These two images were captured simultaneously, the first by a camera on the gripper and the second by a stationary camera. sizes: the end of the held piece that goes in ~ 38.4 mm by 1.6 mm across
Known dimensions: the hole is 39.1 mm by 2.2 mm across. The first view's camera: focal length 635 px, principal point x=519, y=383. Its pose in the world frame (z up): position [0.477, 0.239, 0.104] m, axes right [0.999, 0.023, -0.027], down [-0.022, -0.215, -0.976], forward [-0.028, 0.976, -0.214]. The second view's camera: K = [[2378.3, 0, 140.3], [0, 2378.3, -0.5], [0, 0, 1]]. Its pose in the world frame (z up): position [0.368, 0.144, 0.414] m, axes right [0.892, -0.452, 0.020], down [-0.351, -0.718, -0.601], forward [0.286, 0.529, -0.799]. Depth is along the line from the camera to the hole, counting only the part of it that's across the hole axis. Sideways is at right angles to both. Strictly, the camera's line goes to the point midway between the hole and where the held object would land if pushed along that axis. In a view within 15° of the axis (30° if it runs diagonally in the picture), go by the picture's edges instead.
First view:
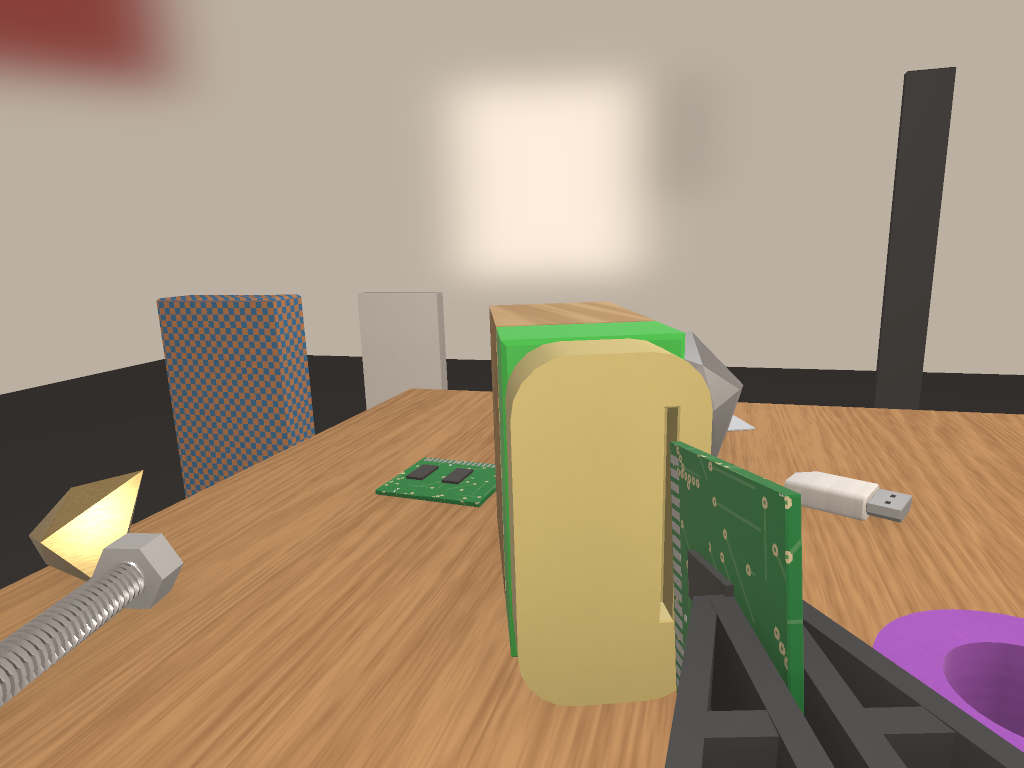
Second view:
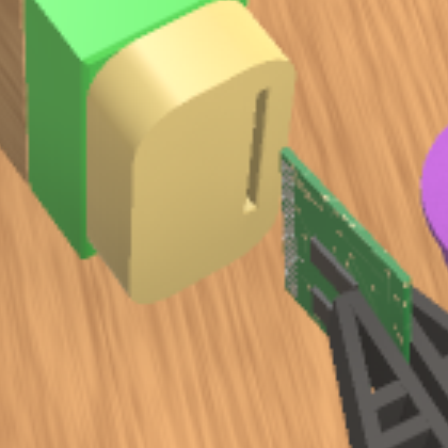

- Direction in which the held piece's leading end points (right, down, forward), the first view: [-0.07, -0.05, 1.00]
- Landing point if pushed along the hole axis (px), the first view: x=652, y=529
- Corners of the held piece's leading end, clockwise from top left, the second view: x=279, y=150, x=286, y=145, x=291, y=283, x=284, y=288
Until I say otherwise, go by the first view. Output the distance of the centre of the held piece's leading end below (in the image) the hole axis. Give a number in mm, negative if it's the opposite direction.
+2
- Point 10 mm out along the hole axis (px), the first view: x=688, y=545
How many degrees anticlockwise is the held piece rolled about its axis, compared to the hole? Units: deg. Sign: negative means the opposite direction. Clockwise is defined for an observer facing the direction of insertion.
0
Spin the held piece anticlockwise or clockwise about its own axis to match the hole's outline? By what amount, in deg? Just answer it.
0°
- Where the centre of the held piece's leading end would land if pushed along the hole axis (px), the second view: x=243, y=165
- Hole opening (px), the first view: x=669, y=518
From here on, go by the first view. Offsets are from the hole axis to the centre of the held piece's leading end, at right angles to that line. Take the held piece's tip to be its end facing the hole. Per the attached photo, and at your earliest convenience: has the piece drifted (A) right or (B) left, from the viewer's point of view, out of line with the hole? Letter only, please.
B
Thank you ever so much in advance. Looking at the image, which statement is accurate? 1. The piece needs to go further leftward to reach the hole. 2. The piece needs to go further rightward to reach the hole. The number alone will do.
2
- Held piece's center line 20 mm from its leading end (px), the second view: x=352, y=292
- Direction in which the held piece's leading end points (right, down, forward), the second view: [-0.54, -0.57, 0.62]
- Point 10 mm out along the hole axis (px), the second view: x=288, y=193
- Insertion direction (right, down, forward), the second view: [-0.54, -0.68, 0.50]
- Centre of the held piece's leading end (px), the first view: x=677, y=567
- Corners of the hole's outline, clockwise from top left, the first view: x=665, y=408, x=678, y=407, x=672, y=620, x=660, y=621
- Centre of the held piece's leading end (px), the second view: x=285, y=219
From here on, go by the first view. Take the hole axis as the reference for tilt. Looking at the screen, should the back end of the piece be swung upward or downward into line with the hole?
downward
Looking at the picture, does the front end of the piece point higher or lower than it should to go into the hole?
lower
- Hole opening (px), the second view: x=256, y=152
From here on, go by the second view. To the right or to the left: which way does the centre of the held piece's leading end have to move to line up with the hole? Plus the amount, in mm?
Right, 3 mm
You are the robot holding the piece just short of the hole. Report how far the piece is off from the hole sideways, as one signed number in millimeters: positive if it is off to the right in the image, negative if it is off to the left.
-3 mm
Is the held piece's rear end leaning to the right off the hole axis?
Yes
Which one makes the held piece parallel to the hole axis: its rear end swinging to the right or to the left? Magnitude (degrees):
Left, 4°
